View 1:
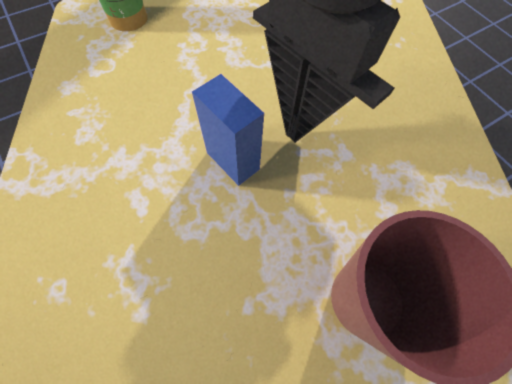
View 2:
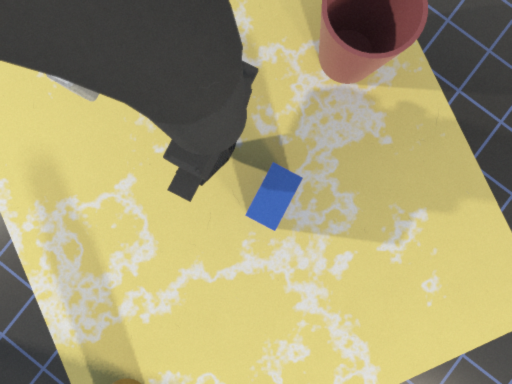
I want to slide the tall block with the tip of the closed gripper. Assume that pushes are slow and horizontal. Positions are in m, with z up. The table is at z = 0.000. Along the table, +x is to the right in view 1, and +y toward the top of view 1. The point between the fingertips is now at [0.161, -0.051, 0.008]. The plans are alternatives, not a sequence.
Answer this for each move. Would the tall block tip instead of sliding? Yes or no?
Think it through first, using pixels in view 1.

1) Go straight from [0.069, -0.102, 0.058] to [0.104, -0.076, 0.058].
Center of mass: [230, 136]
Path: [165, 152] to [224, 120]
The push is 0.058 m up, and the edge of the base is 0.012 m past the center of mass.
Tipping takes table friction over about 0.2, and most tables have more.
Answer: Yes

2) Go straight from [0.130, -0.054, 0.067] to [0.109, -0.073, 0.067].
Center of mass: [230, 136]
Path: [263, 85] to [230, 106]
The push is 0.067 m up, and the edge of the base is 0.012 m past the center of mass.
Tipping takes table friction over about 0.2, and most tables have more.
Answer: Yes
